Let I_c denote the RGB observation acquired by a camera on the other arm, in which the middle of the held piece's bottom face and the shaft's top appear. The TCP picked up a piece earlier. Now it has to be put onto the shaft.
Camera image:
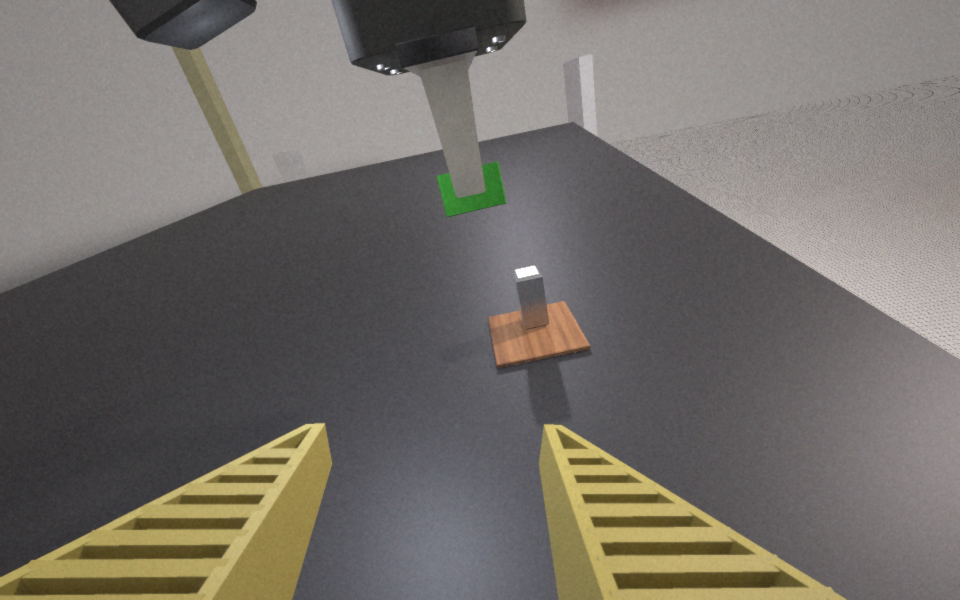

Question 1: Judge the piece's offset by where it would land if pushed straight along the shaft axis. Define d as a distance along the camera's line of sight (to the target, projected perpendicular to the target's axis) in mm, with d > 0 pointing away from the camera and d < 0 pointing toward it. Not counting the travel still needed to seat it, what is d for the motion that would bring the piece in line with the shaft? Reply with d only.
20.5

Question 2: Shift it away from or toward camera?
Away

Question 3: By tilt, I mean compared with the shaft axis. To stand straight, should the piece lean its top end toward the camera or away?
toward

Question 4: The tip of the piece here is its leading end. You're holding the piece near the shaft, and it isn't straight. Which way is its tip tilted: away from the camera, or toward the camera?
toward

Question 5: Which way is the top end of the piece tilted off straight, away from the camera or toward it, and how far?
Away from the camera, 14 degrees

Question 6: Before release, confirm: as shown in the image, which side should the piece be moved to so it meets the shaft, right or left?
Right
